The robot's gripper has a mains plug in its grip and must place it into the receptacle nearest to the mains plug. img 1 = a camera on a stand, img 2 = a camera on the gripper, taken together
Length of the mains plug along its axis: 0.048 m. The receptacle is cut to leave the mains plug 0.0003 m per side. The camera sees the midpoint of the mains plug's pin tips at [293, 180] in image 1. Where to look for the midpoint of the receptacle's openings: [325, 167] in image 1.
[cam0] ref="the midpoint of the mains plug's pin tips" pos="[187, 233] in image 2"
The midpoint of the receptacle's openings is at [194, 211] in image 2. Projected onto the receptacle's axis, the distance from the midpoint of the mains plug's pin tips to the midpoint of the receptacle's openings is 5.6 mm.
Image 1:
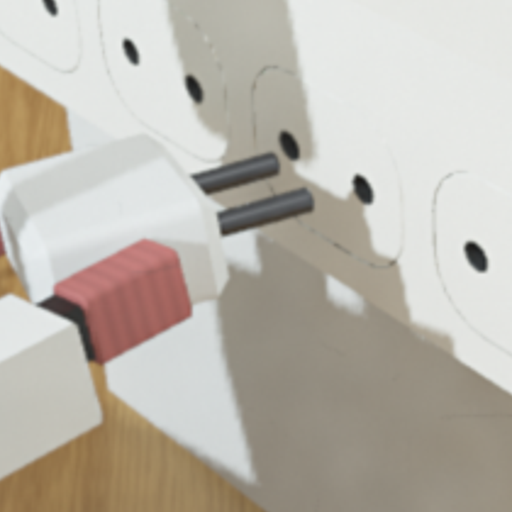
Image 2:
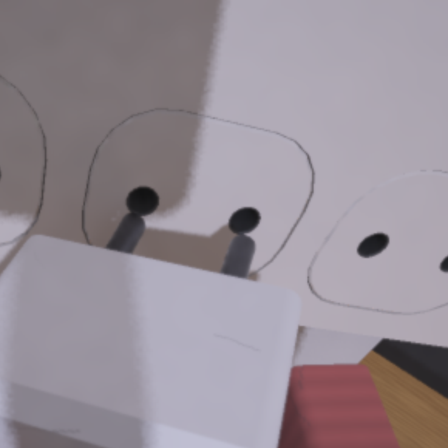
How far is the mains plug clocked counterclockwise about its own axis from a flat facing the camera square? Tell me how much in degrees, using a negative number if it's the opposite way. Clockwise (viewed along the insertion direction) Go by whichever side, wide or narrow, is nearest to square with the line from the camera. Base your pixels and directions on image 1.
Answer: -23

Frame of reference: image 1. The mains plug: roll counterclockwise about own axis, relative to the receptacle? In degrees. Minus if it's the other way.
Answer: +13

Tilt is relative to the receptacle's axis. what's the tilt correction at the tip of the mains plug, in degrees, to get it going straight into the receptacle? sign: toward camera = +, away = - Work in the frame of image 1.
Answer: -18°

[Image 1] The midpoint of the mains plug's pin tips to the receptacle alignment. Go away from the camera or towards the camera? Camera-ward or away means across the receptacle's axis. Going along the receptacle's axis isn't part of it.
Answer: Towards
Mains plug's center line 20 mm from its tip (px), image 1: [179, 212]
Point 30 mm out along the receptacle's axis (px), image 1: [183, 241]
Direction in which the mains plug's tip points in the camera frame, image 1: [0.95, -0.27, 0.17]
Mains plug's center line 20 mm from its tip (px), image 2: [154, 309]
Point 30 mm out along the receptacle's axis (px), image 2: [219, 340]
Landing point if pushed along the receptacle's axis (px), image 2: [184, 213]
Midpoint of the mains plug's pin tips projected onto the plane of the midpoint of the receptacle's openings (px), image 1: [319, 167]

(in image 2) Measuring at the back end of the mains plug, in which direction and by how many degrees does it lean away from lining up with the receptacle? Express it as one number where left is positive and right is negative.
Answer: +19°

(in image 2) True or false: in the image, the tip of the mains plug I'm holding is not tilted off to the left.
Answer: True
